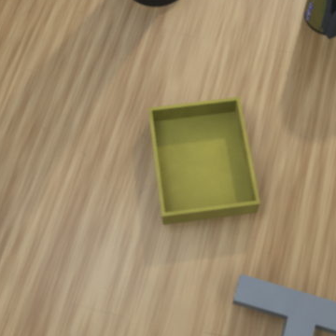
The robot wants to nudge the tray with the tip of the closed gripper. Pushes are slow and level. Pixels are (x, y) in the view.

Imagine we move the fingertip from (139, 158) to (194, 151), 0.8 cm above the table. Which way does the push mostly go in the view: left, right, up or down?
right

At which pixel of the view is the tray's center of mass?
(201, 161)

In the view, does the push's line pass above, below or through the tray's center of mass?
Above it

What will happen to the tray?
It slides, and turns clockwise by about 10° (seen from above).
